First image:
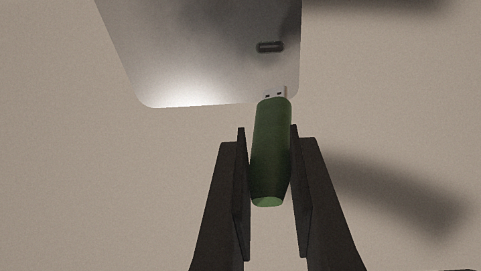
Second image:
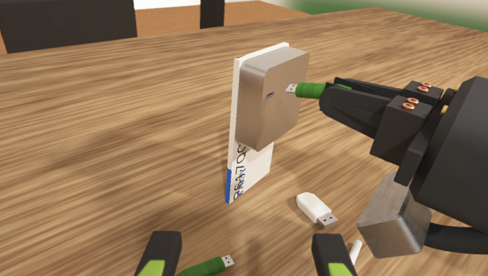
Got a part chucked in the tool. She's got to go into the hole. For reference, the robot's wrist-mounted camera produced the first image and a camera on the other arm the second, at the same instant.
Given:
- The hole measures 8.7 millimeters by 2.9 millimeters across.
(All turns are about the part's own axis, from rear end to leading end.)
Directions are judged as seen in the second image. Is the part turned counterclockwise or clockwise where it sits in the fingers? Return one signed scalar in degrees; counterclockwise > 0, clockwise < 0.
18

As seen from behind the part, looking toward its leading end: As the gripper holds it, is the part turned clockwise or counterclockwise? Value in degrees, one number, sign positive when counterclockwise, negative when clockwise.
18

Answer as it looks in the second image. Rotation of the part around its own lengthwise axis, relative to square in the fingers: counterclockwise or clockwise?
counterclockwise

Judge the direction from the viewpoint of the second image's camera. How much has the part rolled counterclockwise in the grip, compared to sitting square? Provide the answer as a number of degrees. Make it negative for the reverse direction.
18
